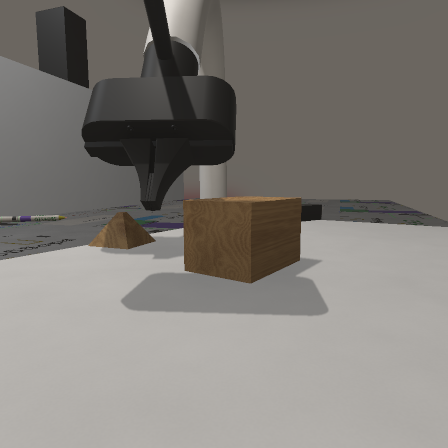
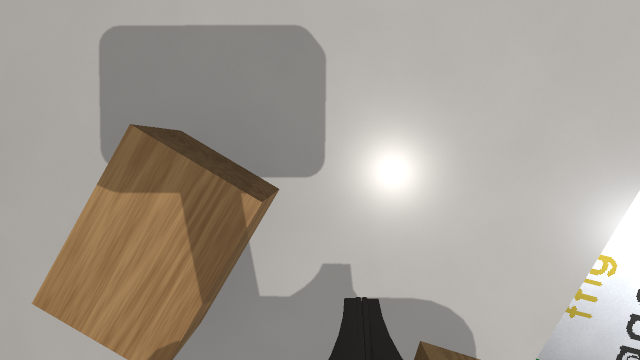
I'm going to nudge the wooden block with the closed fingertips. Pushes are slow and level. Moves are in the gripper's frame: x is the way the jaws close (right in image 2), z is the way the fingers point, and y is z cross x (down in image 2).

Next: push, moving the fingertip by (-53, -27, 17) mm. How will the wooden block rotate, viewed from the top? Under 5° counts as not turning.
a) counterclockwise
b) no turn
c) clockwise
a
